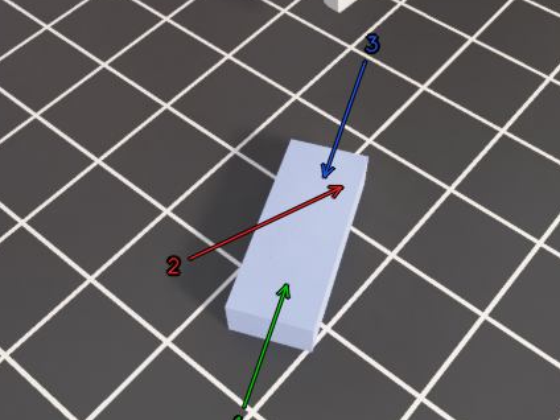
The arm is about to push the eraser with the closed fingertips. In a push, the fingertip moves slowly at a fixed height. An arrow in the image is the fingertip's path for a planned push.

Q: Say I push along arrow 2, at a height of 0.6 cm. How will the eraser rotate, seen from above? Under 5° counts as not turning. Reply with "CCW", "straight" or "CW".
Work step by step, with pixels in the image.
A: The push goes from (190, 258) to (341, 187).
In the image, it goes mostly right.
The center of mass is at (301, 239).
The push's line passes above the center of mass.
Pushing right, above the center of mass, turns it clockwise.
Answer: CW
